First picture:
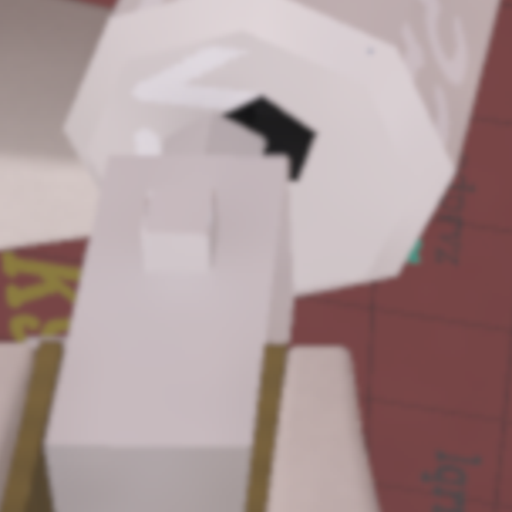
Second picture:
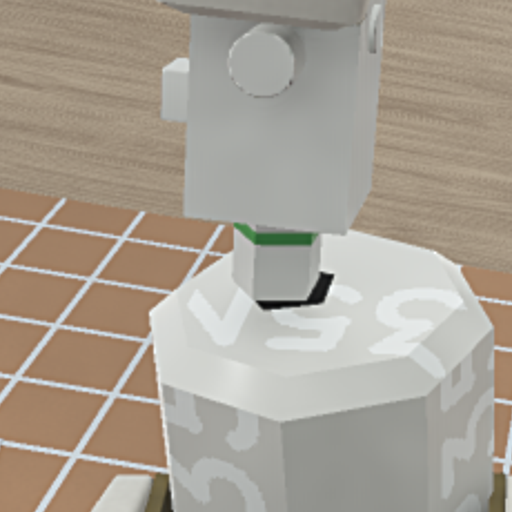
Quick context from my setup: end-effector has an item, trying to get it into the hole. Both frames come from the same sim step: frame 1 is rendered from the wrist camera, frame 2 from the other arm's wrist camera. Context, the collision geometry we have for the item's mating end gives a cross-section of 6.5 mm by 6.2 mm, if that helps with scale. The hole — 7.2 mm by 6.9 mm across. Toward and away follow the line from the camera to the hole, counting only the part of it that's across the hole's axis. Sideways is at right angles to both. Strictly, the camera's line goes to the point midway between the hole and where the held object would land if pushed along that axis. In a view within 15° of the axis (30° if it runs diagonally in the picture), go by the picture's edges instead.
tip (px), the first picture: (215, 149)
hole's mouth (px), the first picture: (263, 141)
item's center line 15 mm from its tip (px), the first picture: (187, 326)
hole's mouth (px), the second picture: (289, 287)
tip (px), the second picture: (276, 286)
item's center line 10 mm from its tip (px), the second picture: (284, 158)
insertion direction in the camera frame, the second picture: [-0.01, 0.91, 0.42]
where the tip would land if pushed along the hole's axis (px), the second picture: (278, 305)
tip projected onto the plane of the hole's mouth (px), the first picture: (222, 133)
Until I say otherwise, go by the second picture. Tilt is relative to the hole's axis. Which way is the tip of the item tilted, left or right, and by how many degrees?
Left, 7 degrees
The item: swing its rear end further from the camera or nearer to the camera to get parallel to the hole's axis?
nearer
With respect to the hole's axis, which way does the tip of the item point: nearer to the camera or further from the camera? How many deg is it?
7° nearer
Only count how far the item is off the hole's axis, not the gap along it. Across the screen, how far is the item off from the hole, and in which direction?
1.0 mm to the left
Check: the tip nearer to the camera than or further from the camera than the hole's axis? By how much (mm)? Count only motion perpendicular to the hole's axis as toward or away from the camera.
2.6 mm nearer
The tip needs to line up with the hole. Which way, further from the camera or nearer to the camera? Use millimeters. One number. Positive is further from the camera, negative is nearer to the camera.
2.6
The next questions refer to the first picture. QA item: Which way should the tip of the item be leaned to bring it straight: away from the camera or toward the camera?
The tip should be leaned 2° away from the camera.
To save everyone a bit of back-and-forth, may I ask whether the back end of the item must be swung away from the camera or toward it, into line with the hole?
Toward
